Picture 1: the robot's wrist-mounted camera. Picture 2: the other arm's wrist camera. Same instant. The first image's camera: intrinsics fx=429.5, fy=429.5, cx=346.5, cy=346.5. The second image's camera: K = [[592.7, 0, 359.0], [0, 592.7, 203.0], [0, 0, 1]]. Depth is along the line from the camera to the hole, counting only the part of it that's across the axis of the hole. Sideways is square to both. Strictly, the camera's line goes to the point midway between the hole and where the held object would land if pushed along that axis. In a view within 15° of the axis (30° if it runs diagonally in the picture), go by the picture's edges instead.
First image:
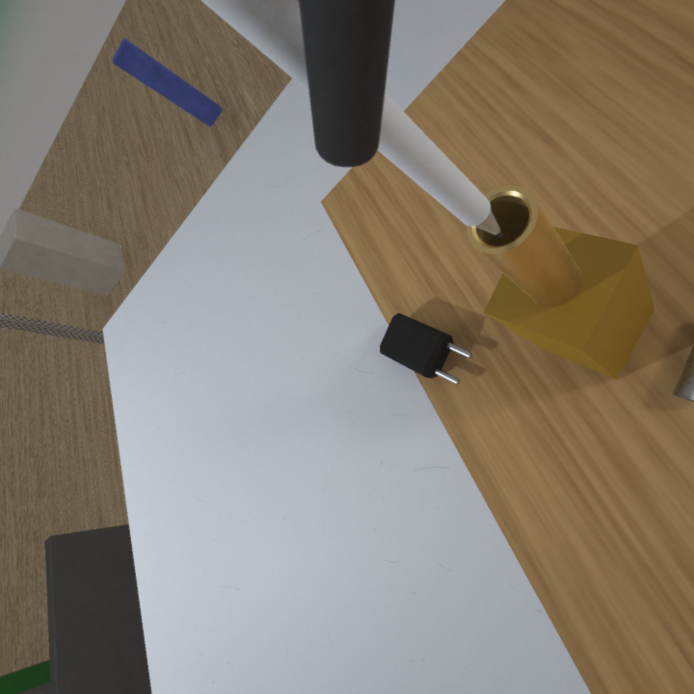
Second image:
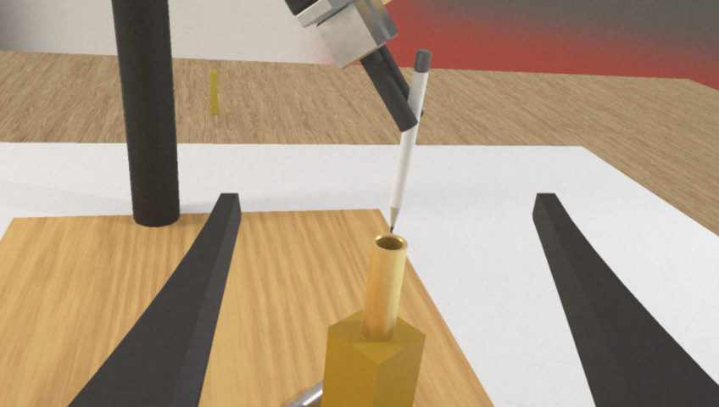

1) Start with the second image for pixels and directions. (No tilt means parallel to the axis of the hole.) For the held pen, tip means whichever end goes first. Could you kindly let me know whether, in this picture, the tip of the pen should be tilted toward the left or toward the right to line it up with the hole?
The tip should be tilted toward the right.
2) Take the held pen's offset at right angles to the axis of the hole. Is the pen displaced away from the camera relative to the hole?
Yes
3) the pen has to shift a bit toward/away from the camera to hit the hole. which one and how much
toward, 7 mm
